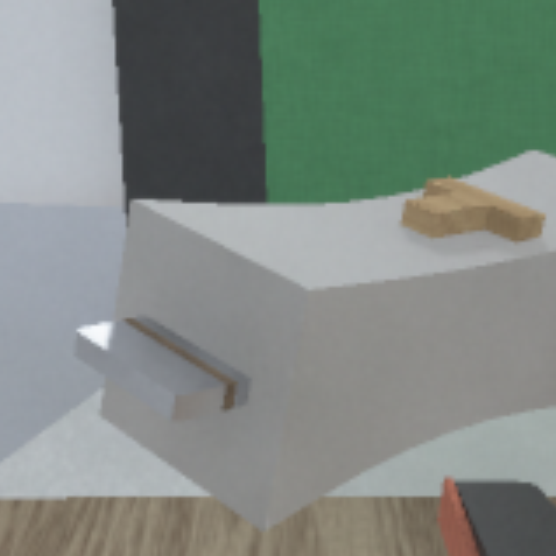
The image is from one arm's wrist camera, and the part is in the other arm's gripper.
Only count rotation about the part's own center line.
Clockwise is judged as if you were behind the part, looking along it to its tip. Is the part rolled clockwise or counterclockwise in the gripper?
Counterclockwise
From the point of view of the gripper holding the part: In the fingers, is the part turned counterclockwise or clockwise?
Counterclockwise
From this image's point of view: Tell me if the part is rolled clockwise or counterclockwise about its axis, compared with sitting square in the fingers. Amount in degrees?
12° clockwise
